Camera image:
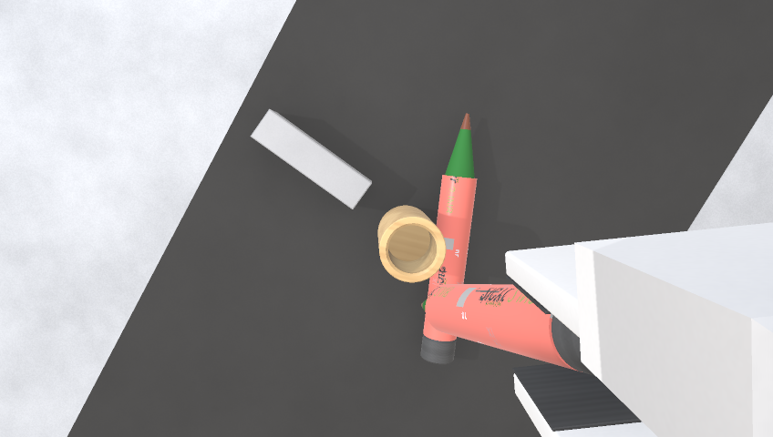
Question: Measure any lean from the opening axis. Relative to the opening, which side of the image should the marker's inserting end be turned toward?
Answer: Right
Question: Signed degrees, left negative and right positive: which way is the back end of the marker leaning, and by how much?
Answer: +11.1°
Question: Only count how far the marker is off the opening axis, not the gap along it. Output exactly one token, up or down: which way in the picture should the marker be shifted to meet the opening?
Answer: up
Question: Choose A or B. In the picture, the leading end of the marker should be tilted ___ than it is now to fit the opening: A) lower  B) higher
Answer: B
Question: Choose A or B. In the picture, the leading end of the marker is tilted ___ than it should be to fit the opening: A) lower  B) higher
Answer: A
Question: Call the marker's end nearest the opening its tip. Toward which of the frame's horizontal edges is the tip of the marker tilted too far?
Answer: Toward the bottom edge
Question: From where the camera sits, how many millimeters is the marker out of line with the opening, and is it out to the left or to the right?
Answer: 4.1 mm, to the right
